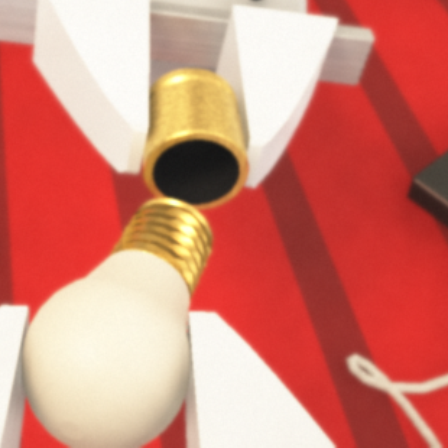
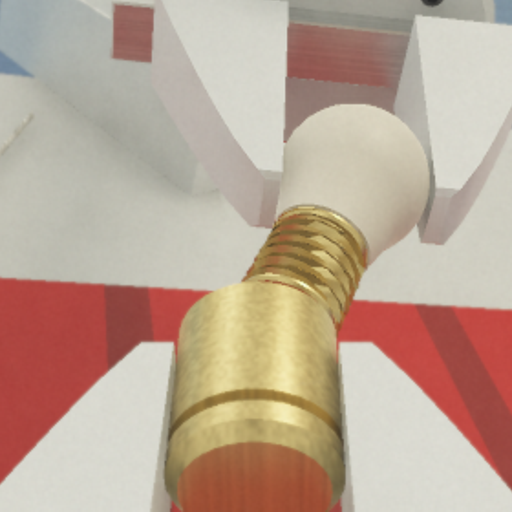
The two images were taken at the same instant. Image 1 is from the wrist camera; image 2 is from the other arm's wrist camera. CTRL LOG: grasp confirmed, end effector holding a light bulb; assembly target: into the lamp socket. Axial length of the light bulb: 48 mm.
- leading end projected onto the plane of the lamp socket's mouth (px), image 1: (171, 195)
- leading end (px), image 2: (284, 318)
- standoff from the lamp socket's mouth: 10 mm
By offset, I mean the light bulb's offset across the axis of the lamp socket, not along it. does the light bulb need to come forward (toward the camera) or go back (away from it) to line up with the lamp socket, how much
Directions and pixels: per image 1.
forward, 6 mm
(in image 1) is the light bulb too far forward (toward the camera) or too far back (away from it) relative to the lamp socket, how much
too far back, 6 mm
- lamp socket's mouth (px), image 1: (196, 173)
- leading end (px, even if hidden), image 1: (173, 230)
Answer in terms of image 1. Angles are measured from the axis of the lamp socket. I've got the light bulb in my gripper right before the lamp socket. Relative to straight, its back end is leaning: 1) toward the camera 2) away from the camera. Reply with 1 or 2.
1
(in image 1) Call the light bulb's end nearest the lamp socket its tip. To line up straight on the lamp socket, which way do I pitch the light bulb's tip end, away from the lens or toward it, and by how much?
Toward the lens, 8°
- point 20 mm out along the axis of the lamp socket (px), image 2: (259, 241)
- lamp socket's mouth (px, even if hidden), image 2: (257, 337)
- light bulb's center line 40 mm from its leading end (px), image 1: (93, 387)
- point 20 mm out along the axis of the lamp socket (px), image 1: (202, 245)
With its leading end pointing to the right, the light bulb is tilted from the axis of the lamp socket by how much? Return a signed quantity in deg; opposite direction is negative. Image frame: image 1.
20
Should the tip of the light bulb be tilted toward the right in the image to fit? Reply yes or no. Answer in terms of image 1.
no
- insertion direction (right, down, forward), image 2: [0.00, 0.52, -0.85]
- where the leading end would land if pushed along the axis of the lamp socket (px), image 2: (284, 371)
